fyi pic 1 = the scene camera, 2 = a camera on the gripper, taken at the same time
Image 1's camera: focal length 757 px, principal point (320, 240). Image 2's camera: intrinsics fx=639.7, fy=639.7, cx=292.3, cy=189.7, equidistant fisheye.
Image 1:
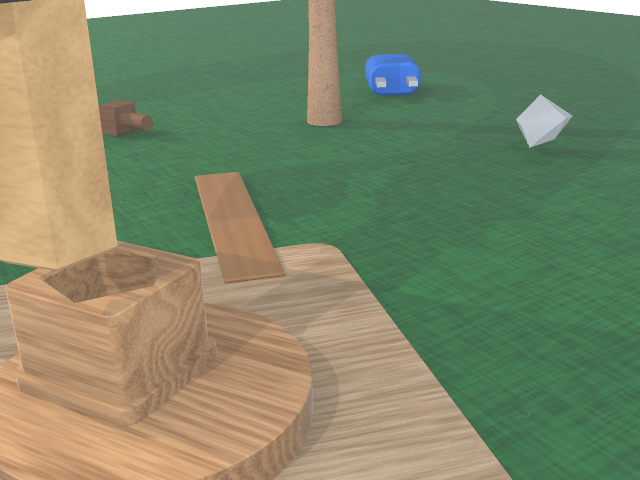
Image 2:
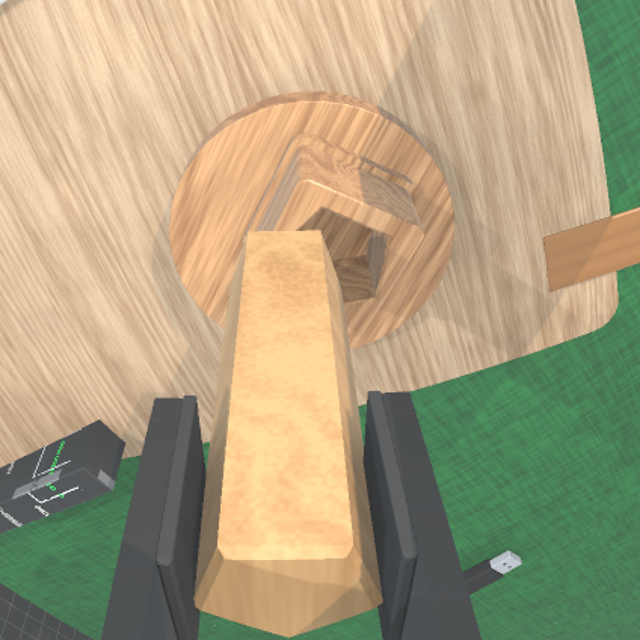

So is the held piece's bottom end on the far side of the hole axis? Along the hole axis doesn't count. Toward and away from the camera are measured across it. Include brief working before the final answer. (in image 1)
Image 1: leading end at (60, 250), hole at (105, 272)
Image 2: leading end at (285, 270), hole at (333, 264)
Let g be the gap along the axis, d the offset away from image 1's camera, and s the offset to the right in image 1
s ≈ -9.4 mm
In image 1 it looks 6.7 mm out along the axis: 0.91 g + 0.41 d + 0.01 s = 6.7
In image 2 it looks -11.2 mm across the axis (right is positive): 0.96 d + 0.28 s = -11.2
Solving: g = 11.5 mm, d = -8.9 mm
So: No
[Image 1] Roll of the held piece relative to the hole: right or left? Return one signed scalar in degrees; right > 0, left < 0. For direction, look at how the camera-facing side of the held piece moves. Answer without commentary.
26
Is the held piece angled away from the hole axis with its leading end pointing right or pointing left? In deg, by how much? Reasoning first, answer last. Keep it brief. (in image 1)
Leading end at (60, 250)
50 mm back along its center line: (24, 31)
If it were straight, that would be at (21, 31)
The difference has a component of 2.3 px right
At about 5.08 px/mm, that's 2.3 / 5.08 = 0.5 mm
Its tail end leans asin(0.5 / 50) = 1° that way, so its leading end points left
So: 1 degree left
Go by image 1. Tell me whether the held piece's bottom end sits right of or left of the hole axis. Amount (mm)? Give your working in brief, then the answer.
Leading end at (60, 250), hole at (105, 272)
Gap along the axis ≈ 11.5 mm
Pushed straight in, it lands at (68, 294)
Its miss has a component of 39.7 px left
Scale that way ≈ 4.23 px/mm
Offset = 39.7 / 4.23 = 9.4 mm
So: 9.4 mm left
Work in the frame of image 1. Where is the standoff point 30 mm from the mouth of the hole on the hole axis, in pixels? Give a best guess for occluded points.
(87, 159)
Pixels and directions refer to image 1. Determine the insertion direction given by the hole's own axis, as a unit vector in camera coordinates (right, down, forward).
[0.03, 0.92, 0.40]
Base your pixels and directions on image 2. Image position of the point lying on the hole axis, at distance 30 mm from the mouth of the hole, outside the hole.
(340, 336)
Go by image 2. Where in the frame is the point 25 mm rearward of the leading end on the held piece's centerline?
(285, 336)
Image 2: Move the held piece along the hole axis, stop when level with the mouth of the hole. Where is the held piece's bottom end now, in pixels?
(285, 246)
